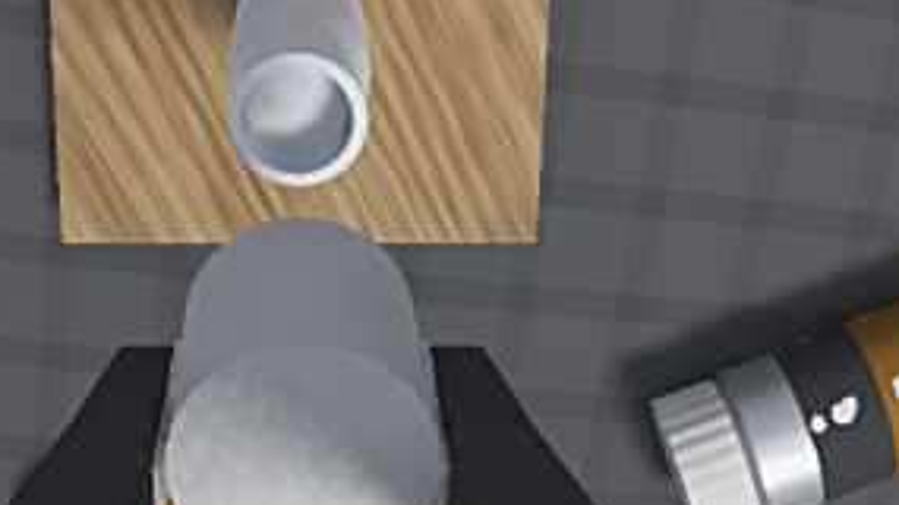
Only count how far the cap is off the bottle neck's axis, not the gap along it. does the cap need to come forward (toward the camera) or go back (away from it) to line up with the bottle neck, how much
forward, 9.7 mm
